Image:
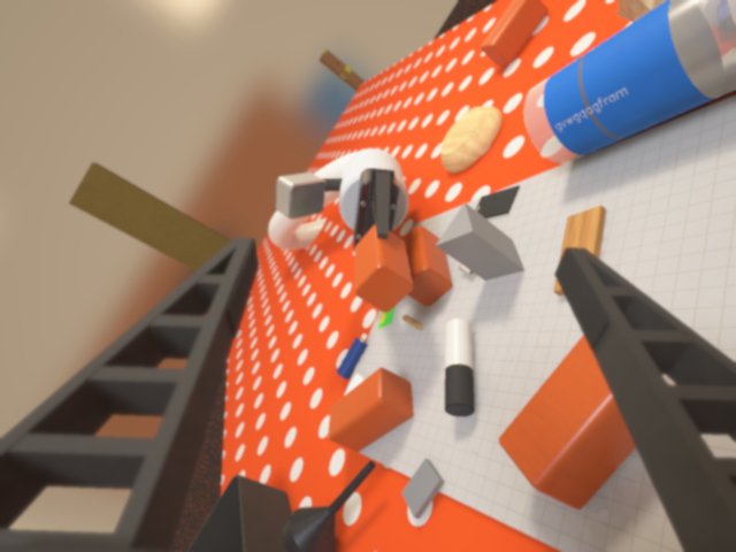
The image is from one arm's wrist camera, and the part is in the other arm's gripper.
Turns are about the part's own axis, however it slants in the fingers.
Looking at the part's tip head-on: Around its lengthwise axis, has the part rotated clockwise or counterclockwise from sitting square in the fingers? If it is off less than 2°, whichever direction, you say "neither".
Clockwise

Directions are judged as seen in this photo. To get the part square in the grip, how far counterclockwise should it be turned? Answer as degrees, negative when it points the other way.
31

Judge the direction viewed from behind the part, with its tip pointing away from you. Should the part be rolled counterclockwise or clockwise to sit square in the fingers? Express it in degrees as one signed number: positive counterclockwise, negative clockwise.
-31

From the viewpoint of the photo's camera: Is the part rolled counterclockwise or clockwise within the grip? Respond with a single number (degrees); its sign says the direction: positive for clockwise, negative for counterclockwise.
31
